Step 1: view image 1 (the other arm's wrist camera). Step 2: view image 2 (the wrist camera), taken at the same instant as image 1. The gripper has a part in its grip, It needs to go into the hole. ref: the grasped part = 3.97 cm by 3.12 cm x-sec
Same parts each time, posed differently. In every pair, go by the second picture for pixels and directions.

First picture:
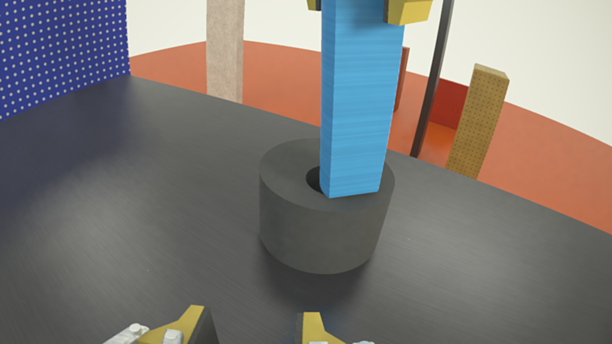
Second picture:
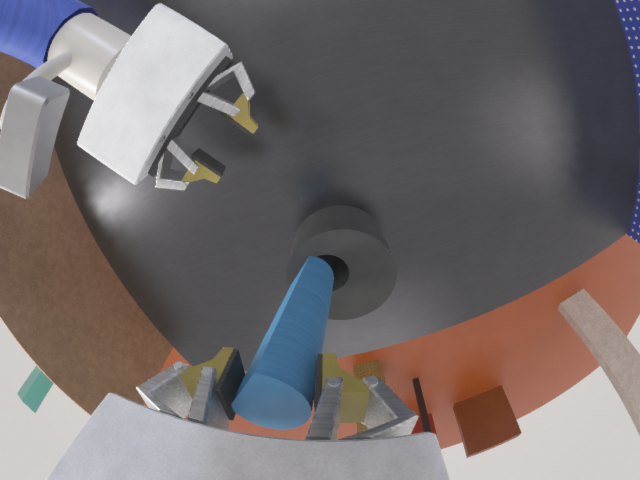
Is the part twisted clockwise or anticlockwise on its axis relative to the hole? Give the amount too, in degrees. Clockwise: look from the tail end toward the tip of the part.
32° clockwise
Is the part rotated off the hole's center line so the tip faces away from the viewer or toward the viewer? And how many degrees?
11° away
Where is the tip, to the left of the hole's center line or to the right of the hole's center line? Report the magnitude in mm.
13.5 mm left
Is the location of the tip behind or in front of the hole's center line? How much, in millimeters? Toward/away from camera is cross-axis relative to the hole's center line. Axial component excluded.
1.2 mm behind

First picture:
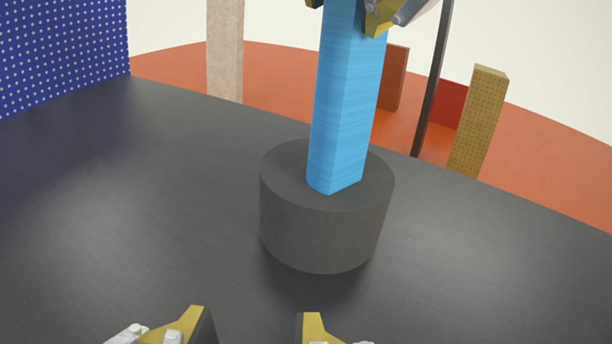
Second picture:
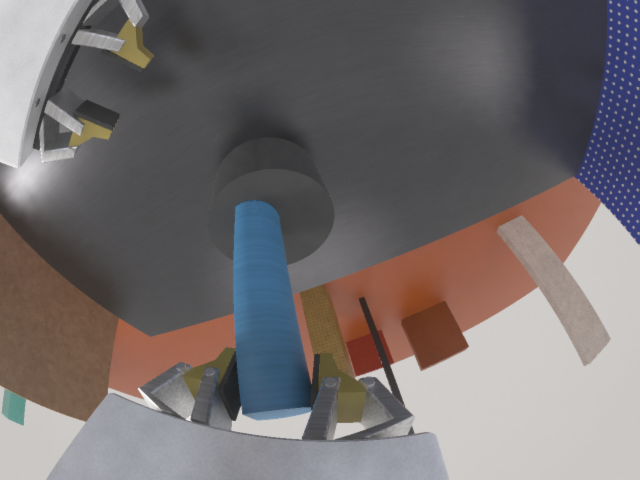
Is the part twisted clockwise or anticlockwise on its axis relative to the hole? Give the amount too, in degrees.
0°
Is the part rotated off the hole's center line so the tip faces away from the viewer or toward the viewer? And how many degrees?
0°
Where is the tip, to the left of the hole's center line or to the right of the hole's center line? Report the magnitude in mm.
0.0 mm
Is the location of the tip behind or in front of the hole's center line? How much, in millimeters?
0.1 mm behind

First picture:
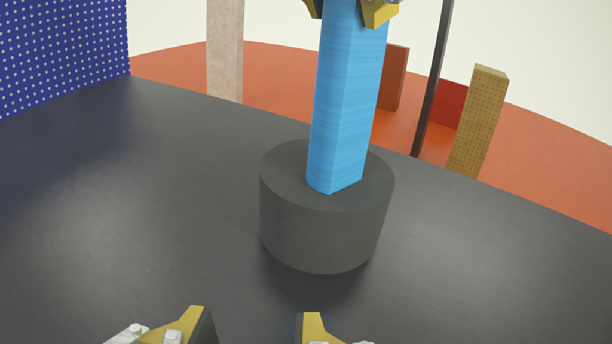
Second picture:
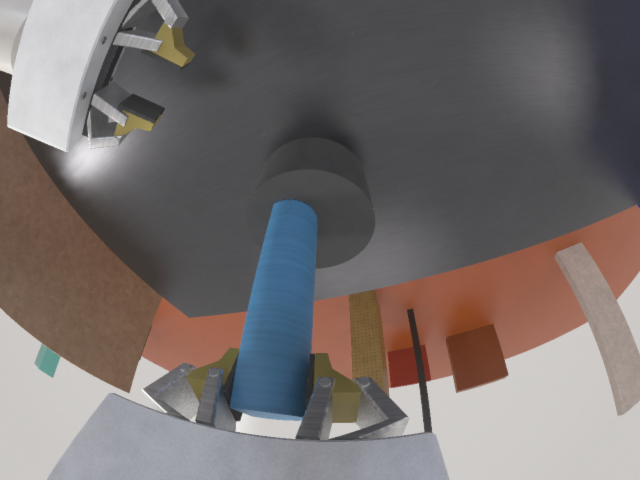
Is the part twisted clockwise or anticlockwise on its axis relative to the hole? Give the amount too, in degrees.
0°
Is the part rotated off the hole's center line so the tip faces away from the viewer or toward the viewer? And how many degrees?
0°
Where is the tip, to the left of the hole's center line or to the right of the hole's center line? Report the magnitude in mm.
0.0 mm
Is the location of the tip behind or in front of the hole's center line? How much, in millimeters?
0.0 mm

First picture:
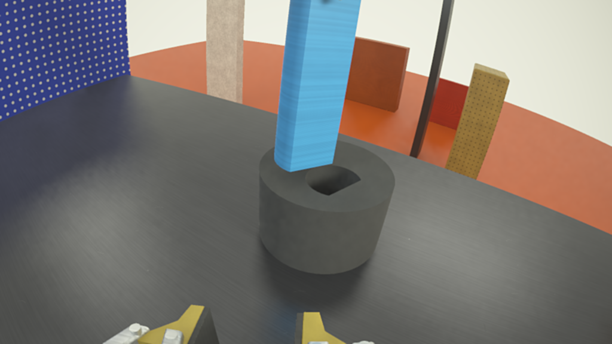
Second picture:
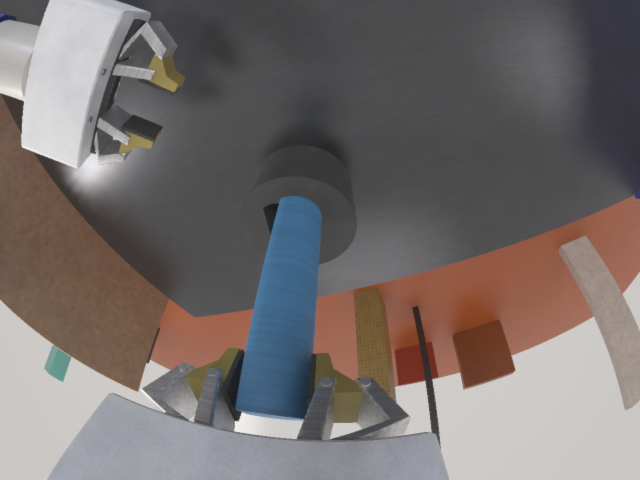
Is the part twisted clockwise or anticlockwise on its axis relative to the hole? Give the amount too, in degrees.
11° clockwise
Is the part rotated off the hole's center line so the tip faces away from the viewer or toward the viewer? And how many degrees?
2° toward
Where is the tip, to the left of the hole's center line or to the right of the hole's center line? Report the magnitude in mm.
11.0 mm right
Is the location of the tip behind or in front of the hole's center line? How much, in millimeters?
19.8 mm in front

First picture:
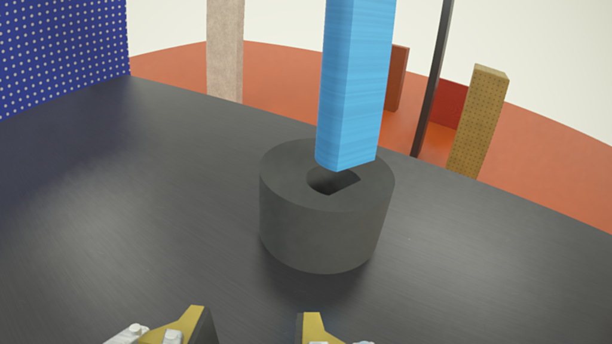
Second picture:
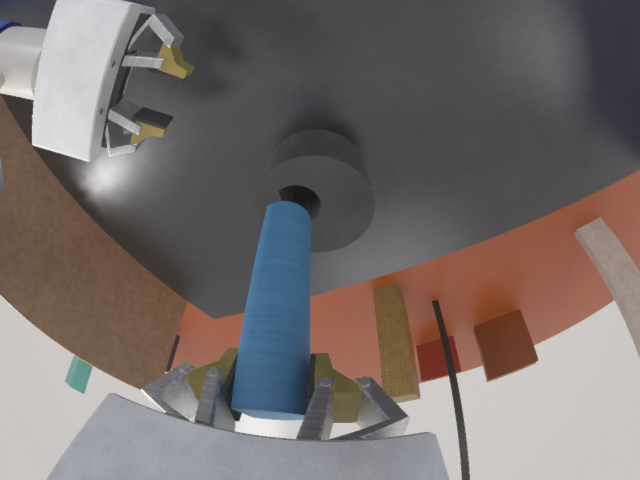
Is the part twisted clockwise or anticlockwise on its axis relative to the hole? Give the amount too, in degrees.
7° clockwise
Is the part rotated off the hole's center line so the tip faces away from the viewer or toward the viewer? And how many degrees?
1° away
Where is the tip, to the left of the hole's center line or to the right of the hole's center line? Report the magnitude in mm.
6.6 mm left
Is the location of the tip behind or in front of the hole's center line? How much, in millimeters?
2.0 mm behind

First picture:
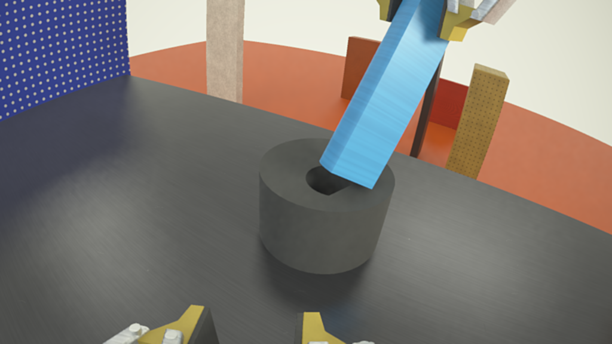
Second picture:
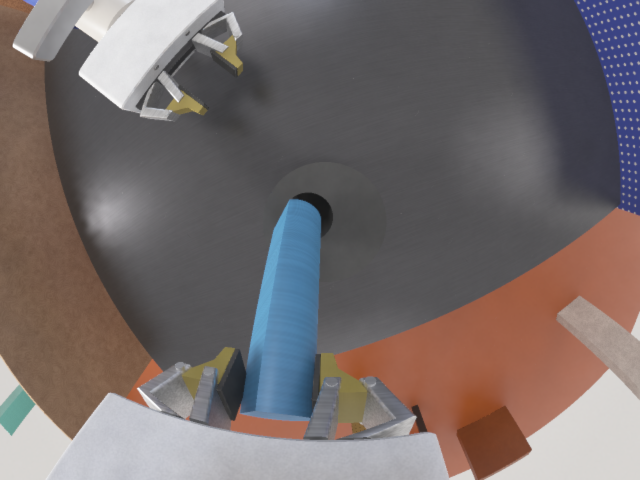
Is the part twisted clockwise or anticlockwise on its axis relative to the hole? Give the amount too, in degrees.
30° clockwise
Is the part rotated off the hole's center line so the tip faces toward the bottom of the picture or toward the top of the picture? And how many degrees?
27° up
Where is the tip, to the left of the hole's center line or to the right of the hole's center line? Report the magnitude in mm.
9.6 mm left
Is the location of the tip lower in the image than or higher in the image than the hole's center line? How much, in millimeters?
0.3 mm lower
